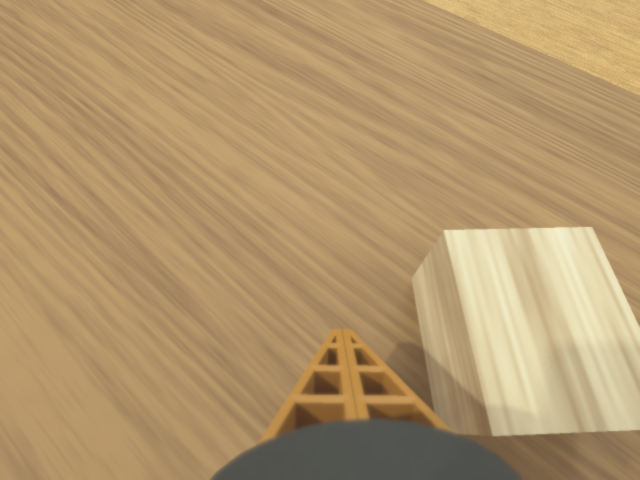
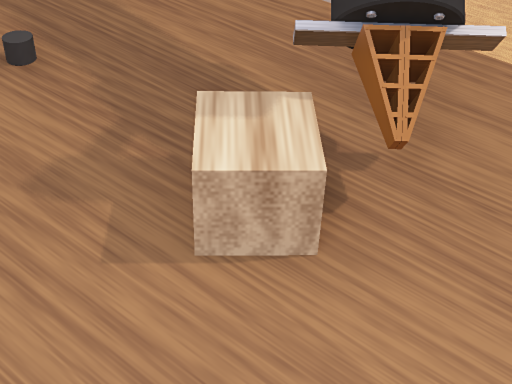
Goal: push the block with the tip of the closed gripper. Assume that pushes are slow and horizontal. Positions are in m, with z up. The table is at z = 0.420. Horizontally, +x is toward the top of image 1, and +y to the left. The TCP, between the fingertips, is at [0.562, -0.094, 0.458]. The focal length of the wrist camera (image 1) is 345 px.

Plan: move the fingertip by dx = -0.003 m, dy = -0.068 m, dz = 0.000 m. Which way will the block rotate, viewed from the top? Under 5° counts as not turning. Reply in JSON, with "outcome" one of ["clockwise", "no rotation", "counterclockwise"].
{"outcome": "counterclockwise"}

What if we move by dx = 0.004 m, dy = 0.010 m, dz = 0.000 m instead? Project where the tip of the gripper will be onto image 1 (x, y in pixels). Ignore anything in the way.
[313, 337]

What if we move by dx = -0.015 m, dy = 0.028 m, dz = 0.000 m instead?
[263, 391]

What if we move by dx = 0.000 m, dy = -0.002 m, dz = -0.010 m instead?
[344, 353]
